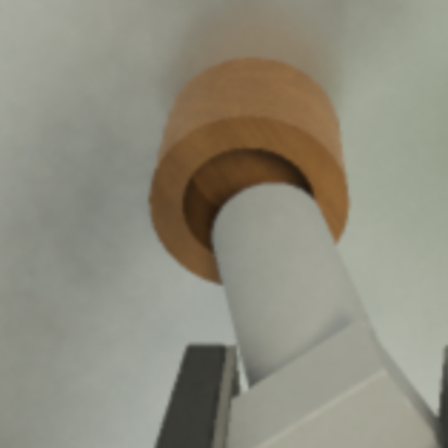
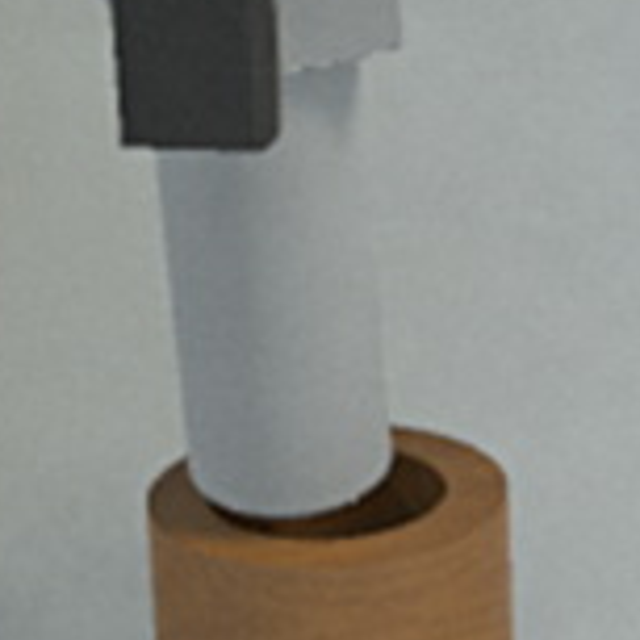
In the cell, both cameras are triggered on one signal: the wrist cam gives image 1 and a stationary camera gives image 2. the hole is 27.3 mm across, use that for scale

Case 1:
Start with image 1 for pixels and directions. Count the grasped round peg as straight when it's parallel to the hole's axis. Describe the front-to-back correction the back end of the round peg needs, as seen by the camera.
Leaning away from the camera

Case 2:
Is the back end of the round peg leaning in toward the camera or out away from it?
toward

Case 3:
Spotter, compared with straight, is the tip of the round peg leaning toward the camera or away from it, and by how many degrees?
Away from the camera, 2°

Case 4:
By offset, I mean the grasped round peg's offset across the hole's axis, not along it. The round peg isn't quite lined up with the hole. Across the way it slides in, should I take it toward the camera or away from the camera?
toward

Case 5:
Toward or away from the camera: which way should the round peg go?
Toward the camera

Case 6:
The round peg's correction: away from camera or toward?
Toward the camera.

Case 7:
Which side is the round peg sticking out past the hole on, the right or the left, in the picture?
right

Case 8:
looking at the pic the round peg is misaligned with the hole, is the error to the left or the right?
to the right

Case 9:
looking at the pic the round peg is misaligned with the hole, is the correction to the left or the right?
to the left

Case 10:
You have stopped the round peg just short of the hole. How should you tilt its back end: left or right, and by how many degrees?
Left, 10°

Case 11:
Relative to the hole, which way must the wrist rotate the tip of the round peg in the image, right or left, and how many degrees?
Right, 10 degrees
